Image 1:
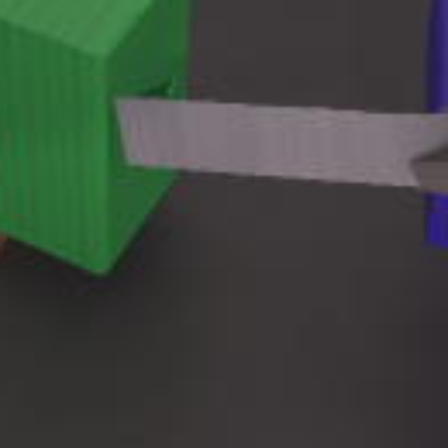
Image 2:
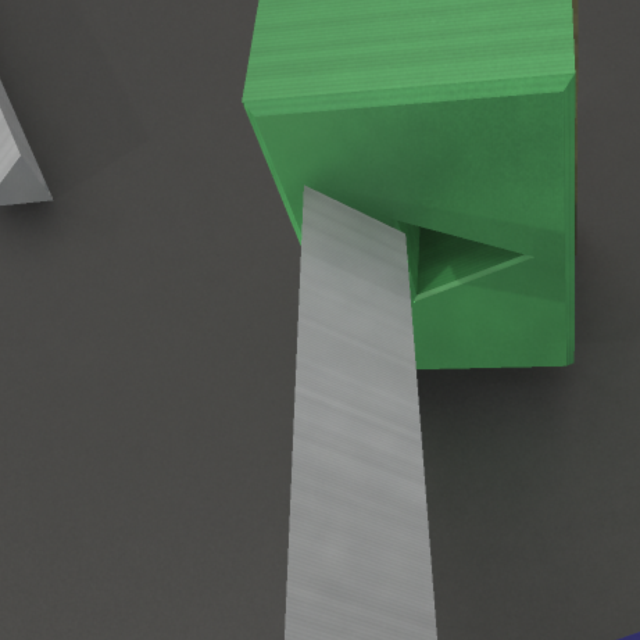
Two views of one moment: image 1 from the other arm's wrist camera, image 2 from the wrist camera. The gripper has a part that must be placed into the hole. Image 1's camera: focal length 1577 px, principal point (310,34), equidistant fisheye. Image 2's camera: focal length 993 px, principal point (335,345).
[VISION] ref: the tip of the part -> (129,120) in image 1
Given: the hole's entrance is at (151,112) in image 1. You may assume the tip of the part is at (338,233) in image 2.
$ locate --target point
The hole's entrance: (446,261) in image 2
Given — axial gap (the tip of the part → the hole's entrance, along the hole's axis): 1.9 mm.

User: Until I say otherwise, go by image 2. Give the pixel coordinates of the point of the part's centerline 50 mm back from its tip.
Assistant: (338,587)
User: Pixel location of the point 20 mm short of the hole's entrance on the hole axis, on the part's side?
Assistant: (441,399)
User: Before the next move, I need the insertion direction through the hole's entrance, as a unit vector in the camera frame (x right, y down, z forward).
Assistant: [0.08, -0.87, 0.48]
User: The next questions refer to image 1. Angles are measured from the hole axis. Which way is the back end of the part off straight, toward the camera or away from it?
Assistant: Toward the camera, by 7°.
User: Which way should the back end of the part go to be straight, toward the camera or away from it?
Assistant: Away from the camera, by 7°.
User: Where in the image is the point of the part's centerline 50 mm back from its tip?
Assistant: (389,137)
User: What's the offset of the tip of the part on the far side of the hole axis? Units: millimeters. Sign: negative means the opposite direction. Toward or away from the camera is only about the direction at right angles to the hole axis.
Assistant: -15.5
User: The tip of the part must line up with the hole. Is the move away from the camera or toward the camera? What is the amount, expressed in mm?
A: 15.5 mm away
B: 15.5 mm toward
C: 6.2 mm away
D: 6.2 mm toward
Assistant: A
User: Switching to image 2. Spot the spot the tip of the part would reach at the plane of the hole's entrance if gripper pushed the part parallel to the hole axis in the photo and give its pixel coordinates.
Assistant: (339,220)
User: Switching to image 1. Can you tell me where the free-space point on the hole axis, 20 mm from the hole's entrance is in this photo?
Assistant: (243,148)
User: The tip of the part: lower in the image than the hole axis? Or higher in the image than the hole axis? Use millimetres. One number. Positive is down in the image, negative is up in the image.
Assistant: 2.8
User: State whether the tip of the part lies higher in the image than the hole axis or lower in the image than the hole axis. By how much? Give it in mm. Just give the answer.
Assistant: lower, 2.8 mm
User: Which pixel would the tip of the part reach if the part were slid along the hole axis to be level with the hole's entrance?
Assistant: (120,116)
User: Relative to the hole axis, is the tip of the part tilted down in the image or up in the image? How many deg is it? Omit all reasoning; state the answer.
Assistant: down, 16°
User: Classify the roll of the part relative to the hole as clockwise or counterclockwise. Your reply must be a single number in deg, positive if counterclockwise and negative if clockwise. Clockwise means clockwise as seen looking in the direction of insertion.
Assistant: -11
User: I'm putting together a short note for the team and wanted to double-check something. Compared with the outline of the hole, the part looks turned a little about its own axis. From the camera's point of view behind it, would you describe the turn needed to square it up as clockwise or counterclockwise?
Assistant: Counterclockwise
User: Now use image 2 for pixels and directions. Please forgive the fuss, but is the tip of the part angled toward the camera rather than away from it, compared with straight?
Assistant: No
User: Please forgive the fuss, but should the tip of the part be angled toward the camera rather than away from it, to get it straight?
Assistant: Yes
